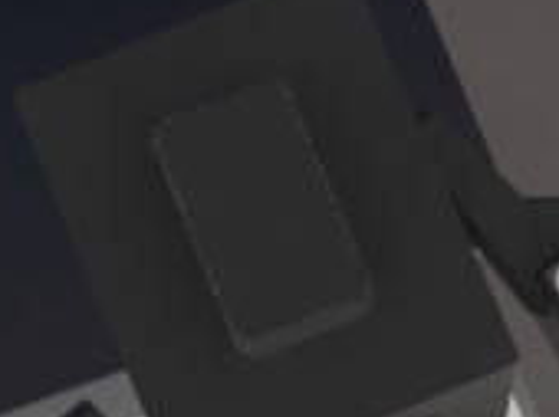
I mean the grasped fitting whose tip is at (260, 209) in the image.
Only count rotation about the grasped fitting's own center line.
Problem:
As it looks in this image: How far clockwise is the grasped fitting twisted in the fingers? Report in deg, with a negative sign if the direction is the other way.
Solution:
19

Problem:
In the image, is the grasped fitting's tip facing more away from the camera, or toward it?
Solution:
toward
